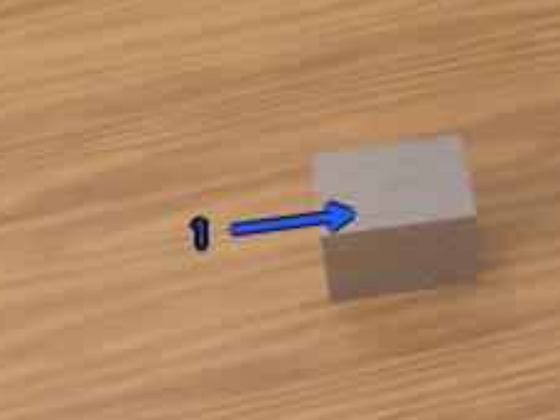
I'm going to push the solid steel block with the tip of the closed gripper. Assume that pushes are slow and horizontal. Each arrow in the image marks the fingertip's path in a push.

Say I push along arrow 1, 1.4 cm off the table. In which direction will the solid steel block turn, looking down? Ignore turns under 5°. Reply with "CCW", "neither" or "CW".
neither
